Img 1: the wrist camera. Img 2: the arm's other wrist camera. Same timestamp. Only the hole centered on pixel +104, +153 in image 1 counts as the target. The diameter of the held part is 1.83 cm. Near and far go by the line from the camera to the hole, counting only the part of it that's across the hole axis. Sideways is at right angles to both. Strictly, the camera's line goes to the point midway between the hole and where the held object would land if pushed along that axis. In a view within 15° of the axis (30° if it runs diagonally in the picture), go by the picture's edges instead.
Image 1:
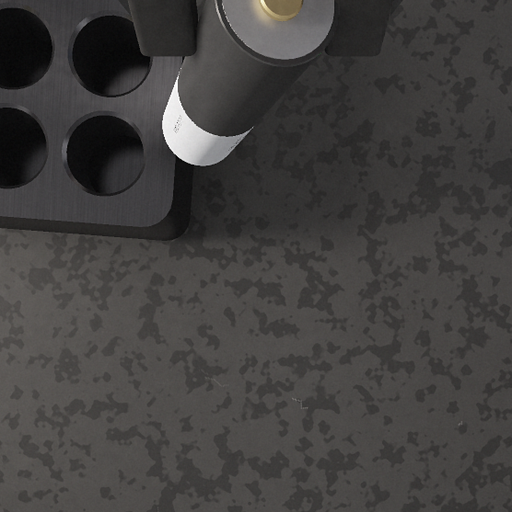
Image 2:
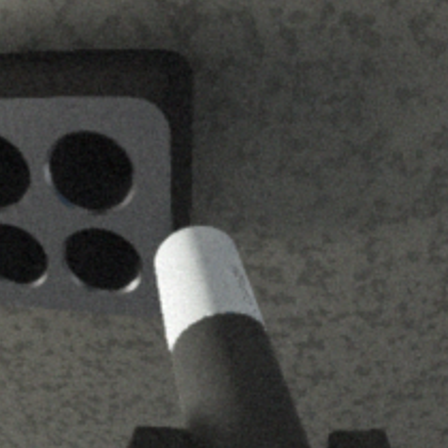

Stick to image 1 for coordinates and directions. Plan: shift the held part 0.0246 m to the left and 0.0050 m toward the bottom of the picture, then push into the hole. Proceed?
No. Swing the held part's rear end 15° to the left, pivoting on its tip. Then make that move, and slide it straight in.

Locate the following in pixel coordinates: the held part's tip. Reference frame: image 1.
(200, 128)

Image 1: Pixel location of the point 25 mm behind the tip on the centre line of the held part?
(221, 94)

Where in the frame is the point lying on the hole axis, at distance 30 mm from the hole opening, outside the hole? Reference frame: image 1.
(65, 118)

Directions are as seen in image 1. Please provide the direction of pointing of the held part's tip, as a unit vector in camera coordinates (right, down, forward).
[-0.27, -0.05, 0.96]

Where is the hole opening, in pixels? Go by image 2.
(101, 263)

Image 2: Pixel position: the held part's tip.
(196, 259)

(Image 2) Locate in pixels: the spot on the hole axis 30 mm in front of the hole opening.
(66, 356)

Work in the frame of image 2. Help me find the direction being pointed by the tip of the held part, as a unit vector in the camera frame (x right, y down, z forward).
[-0.25, -0.64, 0.73]

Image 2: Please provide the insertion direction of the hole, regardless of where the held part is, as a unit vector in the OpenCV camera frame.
[0.02, -0.66, 0.75]

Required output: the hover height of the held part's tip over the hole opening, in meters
0.0046

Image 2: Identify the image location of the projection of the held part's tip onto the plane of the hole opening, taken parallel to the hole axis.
(198, 247)

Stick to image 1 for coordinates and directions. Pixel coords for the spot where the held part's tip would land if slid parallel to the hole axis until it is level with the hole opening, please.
(202, 133)

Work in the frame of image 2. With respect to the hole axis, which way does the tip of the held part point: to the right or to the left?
Left

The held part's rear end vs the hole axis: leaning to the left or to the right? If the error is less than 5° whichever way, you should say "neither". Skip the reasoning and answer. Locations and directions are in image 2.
Right

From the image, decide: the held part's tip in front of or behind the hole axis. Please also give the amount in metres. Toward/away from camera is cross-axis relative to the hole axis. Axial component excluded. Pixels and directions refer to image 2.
0.0134 m in front

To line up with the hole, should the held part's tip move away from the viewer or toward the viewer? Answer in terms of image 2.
Away
